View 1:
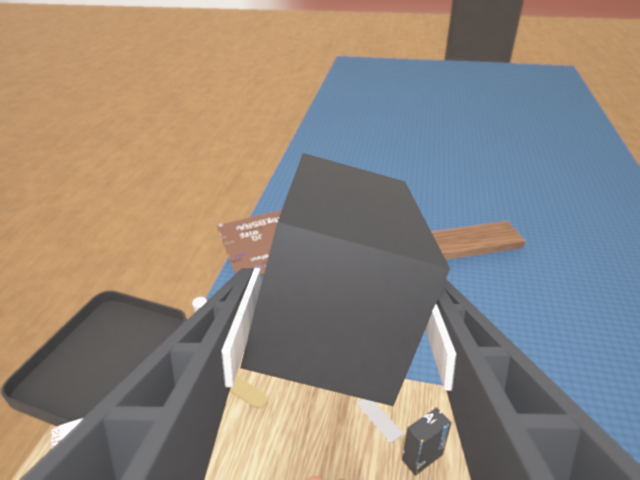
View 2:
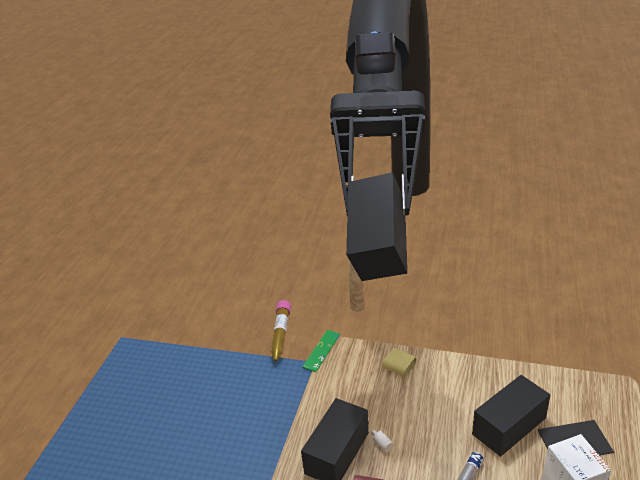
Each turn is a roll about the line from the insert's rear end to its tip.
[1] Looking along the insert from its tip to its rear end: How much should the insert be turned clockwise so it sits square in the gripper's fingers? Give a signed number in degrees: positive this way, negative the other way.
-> 16

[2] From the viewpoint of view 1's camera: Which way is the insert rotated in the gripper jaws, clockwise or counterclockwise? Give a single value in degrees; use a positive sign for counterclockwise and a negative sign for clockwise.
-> -16

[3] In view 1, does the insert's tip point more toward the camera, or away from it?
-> away

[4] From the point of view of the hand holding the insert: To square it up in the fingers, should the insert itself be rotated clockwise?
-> no

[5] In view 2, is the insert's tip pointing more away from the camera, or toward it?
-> toward
